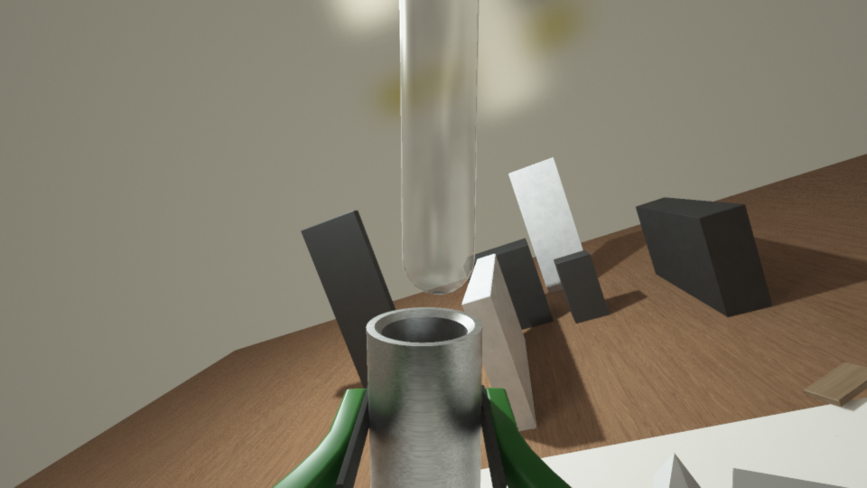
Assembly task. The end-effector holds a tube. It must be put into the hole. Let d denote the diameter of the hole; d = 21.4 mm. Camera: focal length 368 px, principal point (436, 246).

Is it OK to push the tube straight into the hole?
No. Move the tube 3 mm to the left and 2 mm toward the viewer. Then guide it straight in.

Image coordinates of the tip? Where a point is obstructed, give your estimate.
(438, 292)

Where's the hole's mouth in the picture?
(424, 323)

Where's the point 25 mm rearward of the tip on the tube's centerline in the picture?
(438, 192)

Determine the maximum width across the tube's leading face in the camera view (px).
14

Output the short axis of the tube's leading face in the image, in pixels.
4

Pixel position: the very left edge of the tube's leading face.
(431, 292)

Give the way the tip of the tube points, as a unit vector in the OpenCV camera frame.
[0.00, 0.99, 0.13]

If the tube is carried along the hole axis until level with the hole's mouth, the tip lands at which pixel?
(438, 321)
